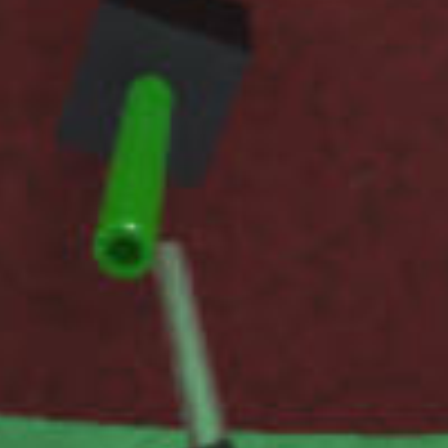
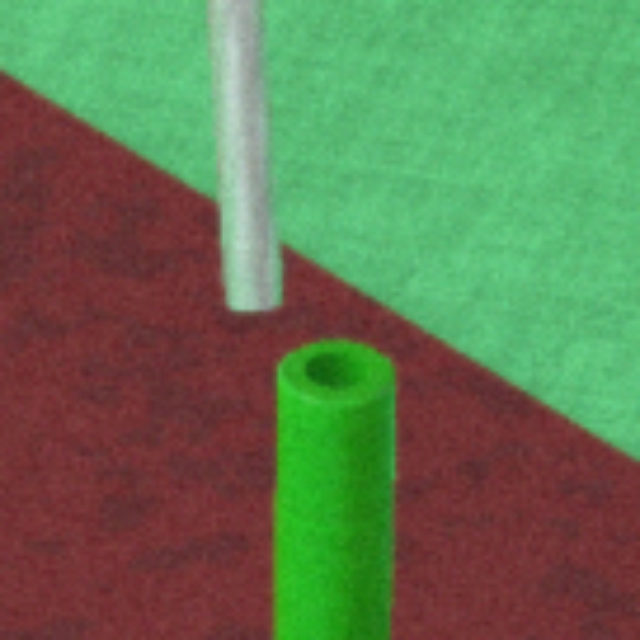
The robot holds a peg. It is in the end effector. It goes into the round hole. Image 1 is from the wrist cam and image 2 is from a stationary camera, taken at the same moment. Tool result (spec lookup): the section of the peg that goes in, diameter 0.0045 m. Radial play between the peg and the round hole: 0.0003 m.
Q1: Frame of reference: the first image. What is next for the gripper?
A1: Swing the peg's rear end 9° left and 2° to the near side, pivoting on its tip. Move the peg 6.3 mm left and 3.3 mm to the far side. Then push it straight in.
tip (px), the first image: (168, 253)
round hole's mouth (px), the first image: (124, 252)
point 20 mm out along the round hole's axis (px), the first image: (112, 327)
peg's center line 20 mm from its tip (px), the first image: (185, 337)
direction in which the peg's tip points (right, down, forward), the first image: [-0.22, -0.34, 0.91]
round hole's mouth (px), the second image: (336, 370)
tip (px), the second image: (254, 302)
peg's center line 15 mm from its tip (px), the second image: (243, 125)
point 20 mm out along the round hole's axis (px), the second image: (339, 150)
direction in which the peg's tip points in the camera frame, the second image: [0.08, 0.93, 0.37]
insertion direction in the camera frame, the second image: [0.03, 0.86, 0.50]
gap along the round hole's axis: 4.2 mm
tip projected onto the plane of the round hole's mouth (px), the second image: (254, 348)
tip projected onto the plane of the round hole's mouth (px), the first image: (169, 239)
